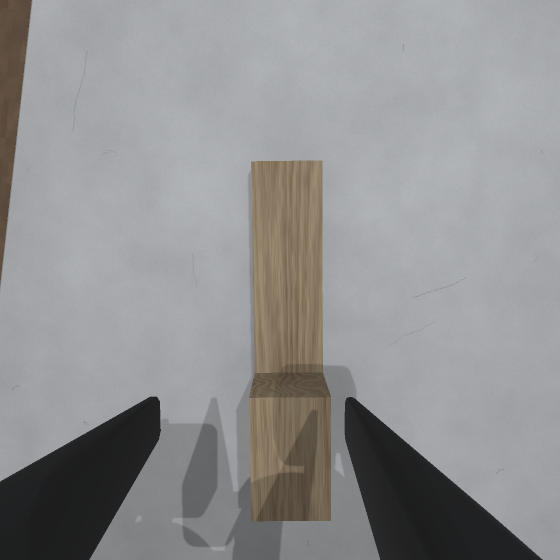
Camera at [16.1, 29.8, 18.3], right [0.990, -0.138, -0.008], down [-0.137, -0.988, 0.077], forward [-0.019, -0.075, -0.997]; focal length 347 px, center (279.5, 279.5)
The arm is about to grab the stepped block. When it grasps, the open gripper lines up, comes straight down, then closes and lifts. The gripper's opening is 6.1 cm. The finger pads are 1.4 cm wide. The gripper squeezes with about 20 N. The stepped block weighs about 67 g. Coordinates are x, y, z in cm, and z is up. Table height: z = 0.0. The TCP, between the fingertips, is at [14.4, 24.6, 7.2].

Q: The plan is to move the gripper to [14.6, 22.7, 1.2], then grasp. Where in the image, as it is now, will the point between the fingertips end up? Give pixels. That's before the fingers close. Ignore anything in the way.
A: [272, 396]

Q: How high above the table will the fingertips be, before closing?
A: 1.2 cm

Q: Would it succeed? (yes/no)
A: yes
